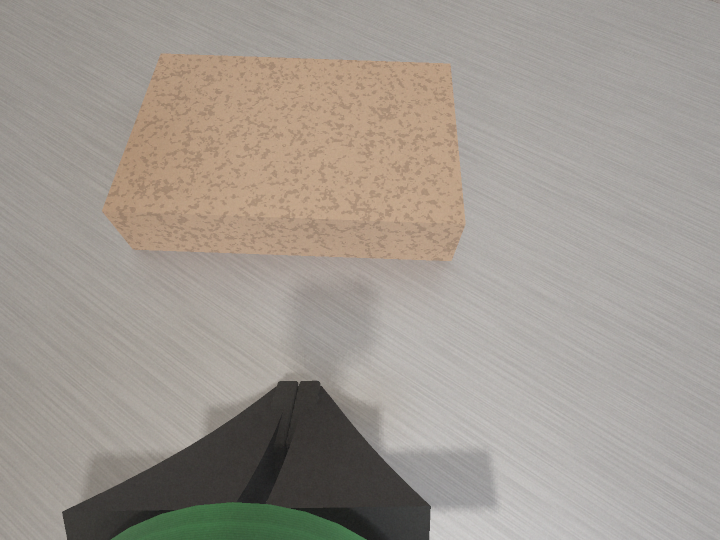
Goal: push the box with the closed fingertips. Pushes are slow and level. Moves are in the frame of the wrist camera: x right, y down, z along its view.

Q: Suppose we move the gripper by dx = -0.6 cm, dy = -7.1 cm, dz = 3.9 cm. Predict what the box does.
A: It slides along with almost no turn.
